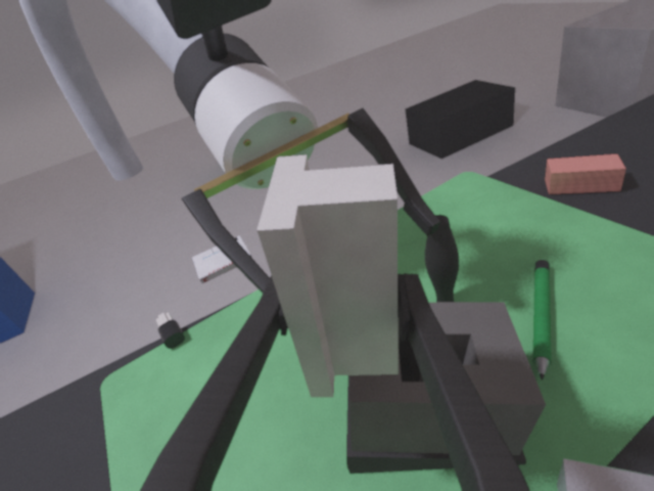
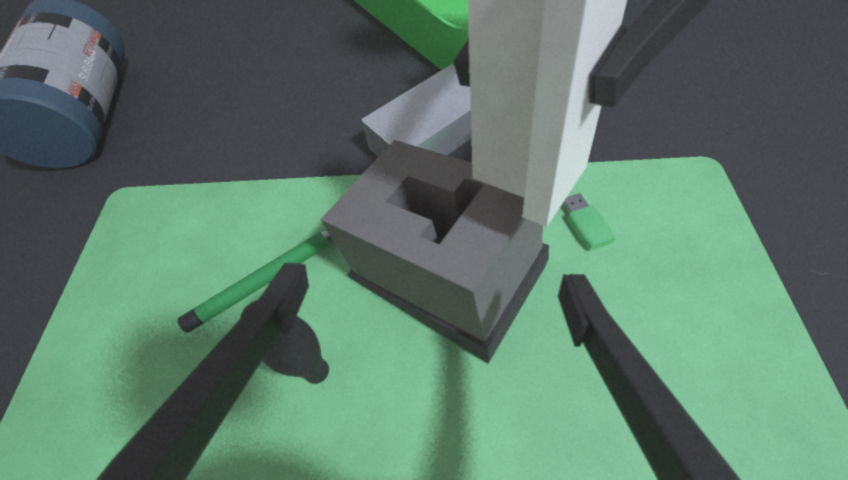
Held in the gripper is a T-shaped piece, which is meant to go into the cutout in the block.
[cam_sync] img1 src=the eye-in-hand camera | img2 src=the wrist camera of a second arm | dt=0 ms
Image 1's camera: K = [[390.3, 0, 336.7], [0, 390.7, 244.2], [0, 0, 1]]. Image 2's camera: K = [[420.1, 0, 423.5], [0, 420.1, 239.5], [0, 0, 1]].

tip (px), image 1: (354, 357)
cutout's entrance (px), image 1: (436, 348)
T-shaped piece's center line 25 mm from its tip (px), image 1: (350, 324)
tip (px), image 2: (523, 179)
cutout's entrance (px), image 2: (428, 200)
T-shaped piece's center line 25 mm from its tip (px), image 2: (528, 129)
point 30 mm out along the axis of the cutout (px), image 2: (413, 152)
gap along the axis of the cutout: 14.5 mm
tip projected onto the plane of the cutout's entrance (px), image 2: (524, 203)
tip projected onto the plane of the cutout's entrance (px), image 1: (355, 375)
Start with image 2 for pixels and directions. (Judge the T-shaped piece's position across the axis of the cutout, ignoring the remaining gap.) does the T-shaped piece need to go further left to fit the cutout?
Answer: yes
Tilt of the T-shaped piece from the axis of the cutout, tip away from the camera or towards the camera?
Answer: towards
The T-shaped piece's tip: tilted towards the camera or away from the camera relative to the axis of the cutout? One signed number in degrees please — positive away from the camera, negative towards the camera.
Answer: -1.7
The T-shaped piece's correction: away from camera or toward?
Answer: Away from the camera.
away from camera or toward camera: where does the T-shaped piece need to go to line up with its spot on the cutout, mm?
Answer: away from camera, 12.4 mm
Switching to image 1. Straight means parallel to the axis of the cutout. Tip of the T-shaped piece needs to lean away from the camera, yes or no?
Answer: No
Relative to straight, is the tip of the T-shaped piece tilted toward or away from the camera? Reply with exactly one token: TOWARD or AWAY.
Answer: AWAY
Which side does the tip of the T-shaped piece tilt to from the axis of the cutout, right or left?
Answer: right
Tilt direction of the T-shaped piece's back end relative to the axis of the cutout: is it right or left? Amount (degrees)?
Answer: 2.8 degrees left
